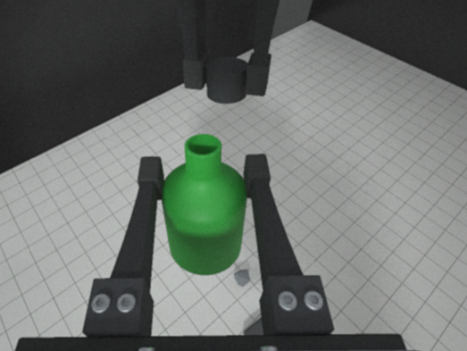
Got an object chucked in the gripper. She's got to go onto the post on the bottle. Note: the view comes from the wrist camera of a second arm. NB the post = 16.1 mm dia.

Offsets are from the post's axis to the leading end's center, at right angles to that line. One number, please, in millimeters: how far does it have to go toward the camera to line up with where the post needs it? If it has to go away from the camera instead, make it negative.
+39.9 mm
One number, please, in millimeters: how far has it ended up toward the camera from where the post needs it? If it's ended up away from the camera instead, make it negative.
-39.9 mm
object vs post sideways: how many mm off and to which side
10.7 mm, right
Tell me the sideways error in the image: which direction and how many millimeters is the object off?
Right, 10.7 mm
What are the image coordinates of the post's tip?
(202, 144)
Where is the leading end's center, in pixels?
(226, 94)
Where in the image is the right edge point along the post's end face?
(221, 144)
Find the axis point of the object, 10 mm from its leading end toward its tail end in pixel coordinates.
(226, 75)
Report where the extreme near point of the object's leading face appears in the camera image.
(227, 104)
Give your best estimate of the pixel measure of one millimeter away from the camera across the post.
1.5
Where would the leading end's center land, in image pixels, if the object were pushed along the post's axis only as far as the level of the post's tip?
(226, 96)
